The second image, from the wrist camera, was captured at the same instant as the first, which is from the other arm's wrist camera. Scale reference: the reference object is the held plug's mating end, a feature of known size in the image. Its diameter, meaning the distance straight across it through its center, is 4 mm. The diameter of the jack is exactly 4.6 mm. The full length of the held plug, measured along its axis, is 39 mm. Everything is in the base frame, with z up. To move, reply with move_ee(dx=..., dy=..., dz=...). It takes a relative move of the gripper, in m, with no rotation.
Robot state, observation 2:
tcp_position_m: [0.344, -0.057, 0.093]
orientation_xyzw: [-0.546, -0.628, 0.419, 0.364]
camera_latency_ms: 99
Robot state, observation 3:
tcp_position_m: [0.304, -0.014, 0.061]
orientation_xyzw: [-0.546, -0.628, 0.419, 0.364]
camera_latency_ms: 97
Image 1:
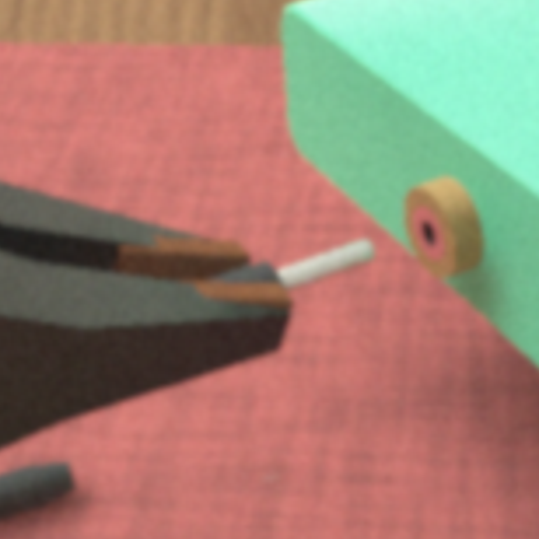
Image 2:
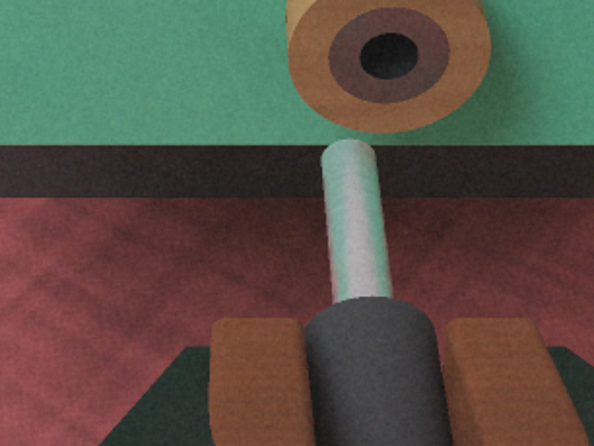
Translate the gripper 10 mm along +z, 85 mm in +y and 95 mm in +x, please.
move_ee(dx=0.095, dy=0.085, dz=0.010)

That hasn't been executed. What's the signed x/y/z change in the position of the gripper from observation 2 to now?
[-0.040, 0.043, -0.032]
